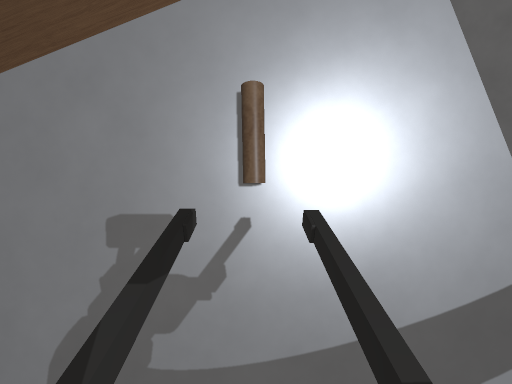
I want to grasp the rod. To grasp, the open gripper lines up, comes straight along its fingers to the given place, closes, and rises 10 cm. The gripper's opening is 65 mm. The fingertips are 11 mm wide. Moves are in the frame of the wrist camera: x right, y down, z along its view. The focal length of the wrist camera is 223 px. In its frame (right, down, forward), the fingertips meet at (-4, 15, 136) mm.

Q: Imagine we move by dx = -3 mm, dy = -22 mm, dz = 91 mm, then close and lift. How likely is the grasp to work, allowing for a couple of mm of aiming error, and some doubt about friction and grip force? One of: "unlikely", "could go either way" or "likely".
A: could go either way
